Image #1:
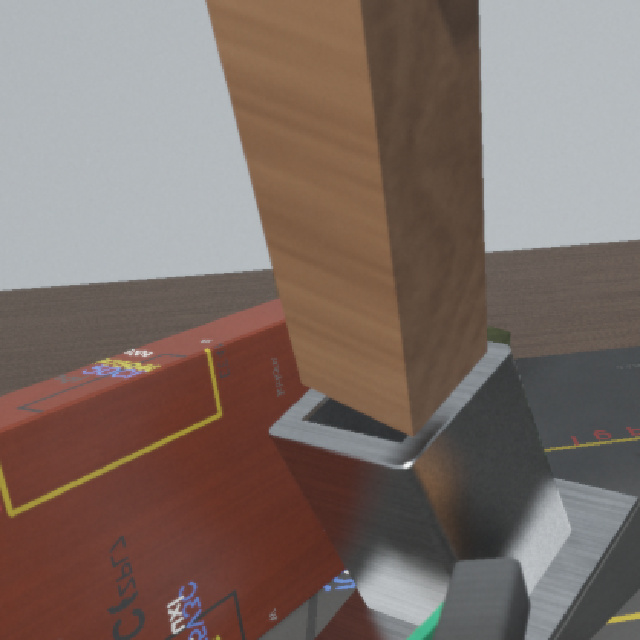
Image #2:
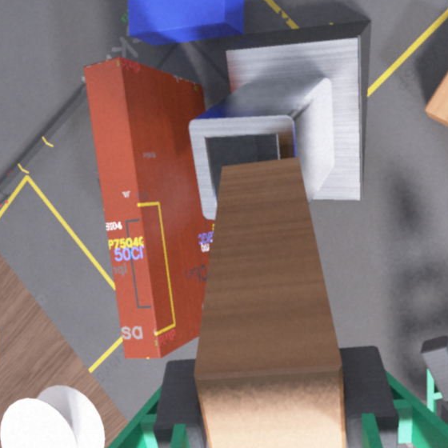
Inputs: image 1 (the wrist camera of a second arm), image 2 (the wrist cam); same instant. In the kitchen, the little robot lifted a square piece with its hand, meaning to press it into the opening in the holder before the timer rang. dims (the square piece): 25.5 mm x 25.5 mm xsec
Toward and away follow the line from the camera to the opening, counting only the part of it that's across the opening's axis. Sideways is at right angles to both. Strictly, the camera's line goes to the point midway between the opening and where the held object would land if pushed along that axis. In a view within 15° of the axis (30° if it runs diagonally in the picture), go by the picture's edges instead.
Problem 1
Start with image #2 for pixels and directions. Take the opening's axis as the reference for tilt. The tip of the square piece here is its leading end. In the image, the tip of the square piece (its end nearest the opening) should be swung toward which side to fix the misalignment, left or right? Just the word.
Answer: right
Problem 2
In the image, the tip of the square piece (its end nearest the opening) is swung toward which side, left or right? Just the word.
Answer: left
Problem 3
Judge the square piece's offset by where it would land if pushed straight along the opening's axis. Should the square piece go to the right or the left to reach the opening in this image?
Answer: The left
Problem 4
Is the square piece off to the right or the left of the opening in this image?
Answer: The right
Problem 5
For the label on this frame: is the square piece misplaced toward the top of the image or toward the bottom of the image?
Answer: Bottom
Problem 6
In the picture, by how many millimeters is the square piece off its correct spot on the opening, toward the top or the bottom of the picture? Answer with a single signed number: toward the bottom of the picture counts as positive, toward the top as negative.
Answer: +3 mm
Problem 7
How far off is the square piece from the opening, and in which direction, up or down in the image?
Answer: 3 mm down
